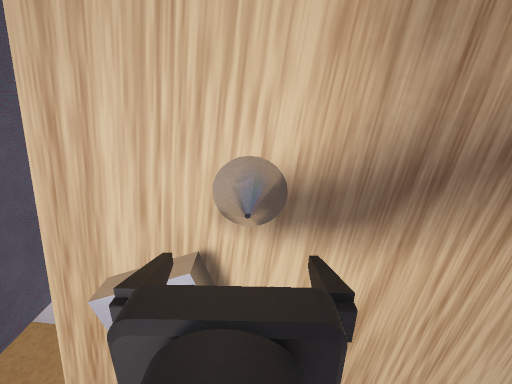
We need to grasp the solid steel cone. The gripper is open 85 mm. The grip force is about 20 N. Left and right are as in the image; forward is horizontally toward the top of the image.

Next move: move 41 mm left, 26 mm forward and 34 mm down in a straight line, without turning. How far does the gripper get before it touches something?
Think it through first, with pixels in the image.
Path of the gripper's tip: [240, 259] to [185, 199]
Height above the table: 54 mm to 20 mm
After 43 mm, a finger hits the solid steel cone at [261, 211].
Answer: About 43 mm
